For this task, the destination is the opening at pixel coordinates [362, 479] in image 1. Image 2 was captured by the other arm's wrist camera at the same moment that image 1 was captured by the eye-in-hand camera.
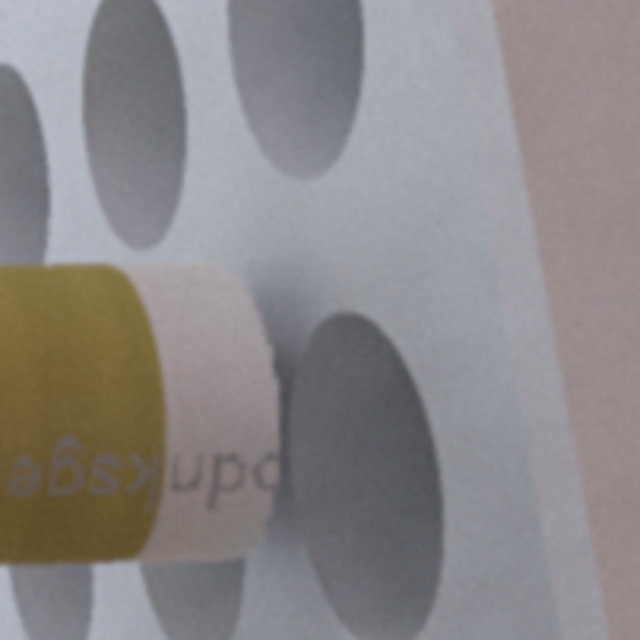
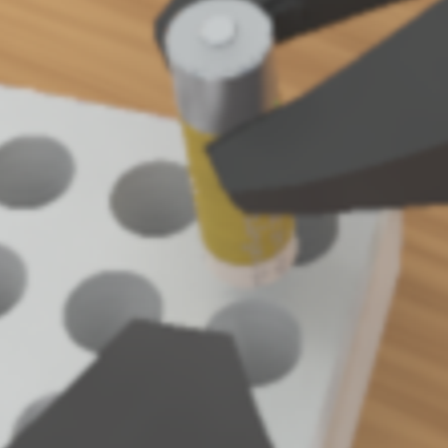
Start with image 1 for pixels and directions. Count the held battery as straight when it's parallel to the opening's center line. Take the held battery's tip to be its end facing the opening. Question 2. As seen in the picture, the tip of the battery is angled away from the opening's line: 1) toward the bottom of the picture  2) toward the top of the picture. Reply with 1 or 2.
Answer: 1
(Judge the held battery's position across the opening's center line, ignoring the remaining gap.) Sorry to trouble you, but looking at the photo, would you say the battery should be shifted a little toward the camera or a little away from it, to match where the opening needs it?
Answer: toward
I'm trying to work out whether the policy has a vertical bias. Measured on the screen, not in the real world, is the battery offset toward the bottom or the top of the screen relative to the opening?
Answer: Top
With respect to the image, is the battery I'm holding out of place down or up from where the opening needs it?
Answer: up
